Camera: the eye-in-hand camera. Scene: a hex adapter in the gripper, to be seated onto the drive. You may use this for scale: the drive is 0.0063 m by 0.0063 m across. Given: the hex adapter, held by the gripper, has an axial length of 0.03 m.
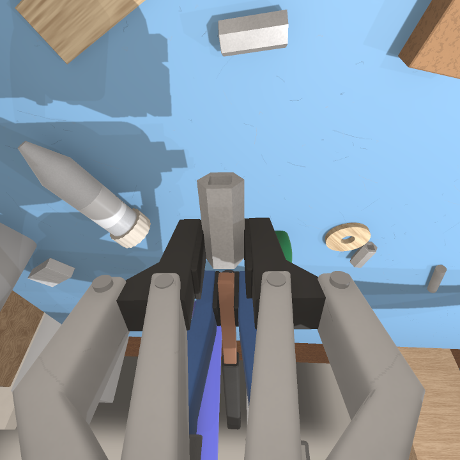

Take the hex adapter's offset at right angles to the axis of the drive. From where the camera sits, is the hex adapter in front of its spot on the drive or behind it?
in front

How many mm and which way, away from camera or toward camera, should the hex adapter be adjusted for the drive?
3.9 mm away from the camera.
